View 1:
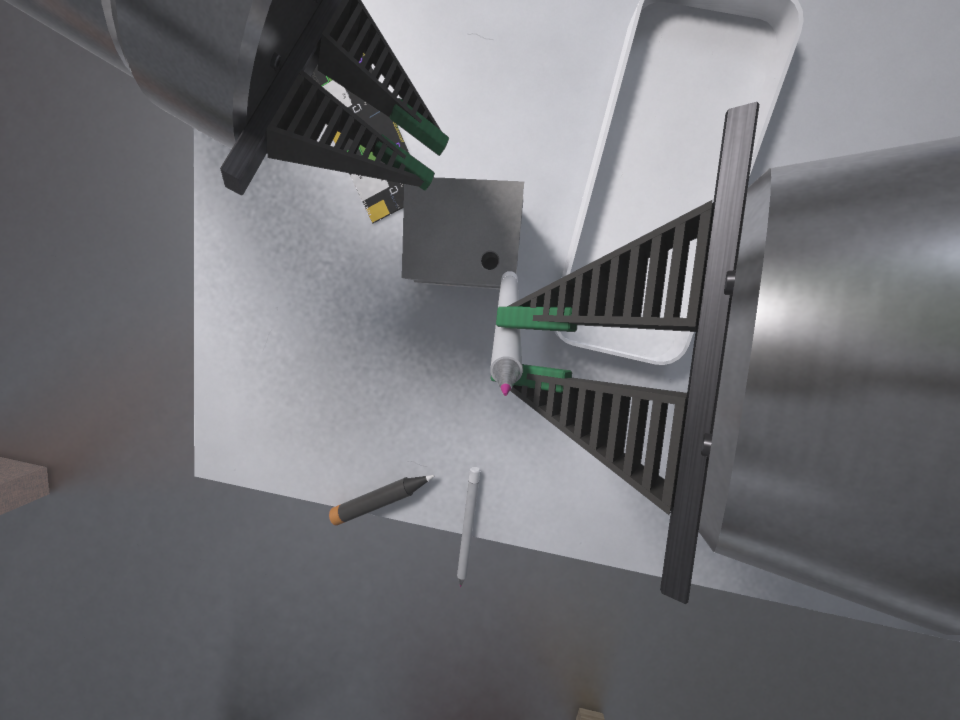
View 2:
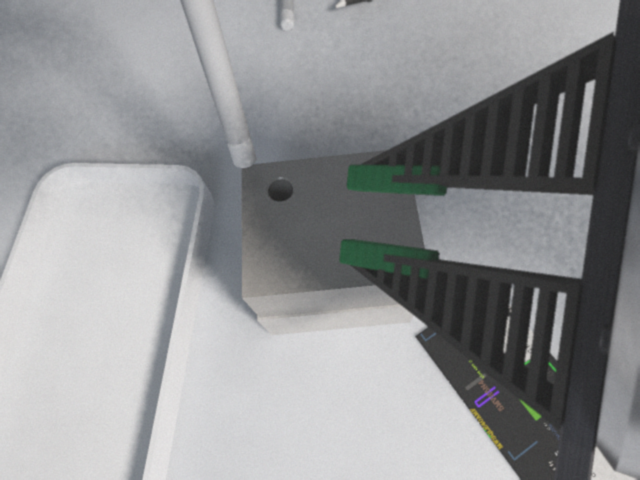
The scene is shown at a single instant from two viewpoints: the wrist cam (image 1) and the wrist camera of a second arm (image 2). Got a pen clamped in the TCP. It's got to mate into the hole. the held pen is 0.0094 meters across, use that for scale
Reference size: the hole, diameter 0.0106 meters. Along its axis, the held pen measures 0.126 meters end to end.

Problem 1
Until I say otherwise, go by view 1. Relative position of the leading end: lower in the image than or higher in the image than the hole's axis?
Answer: lower

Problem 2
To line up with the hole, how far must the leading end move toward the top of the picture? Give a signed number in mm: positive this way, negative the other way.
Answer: +11

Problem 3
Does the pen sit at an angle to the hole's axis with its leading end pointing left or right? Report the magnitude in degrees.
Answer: right, 1°

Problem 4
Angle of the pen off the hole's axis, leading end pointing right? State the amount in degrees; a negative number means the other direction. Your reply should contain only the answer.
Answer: +1

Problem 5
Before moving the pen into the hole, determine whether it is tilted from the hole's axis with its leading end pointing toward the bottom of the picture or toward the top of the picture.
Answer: up

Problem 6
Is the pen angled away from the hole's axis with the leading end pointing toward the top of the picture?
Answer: yes
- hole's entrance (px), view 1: [489, 260]
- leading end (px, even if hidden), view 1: [509, 279]
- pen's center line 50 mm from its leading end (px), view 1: [508, 305]
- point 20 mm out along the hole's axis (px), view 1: [488, 256]
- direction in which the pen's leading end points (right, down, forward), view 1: [0.10, -0.46, 0.88]
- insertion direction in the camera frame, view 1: [0.09, -0.19, 0.98]
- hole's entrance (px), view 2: [280, 189]
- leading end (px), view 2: [245, 162]
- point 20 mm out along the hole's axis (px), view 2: [272, 162]
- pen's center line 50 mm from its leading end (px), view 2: [208, 40]
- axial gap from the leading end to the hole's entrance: 7 mm
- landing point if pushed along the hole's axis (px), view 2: [249, 171]
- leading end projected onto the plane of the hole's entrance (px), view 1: [509, 279]
